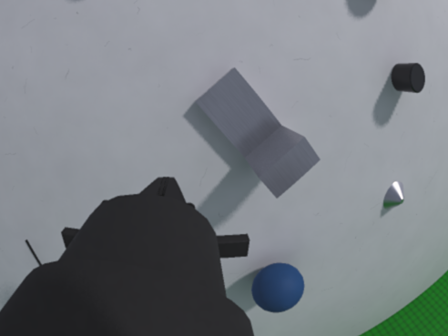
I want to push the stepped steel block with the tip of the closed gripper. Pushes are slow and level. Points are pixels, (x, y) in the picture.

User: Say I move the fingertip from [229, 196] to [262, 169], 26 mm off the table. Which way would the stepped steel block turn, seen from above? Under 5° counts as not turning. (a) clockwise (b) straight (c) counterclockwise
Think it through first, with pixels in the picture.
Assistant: In the picture, it goes mostly right.
The center of mass is at [265, 142].
The push's line passes below the center of mass.
Pushing right, below the center of mass, turns it counterclockwise.
Answer: c
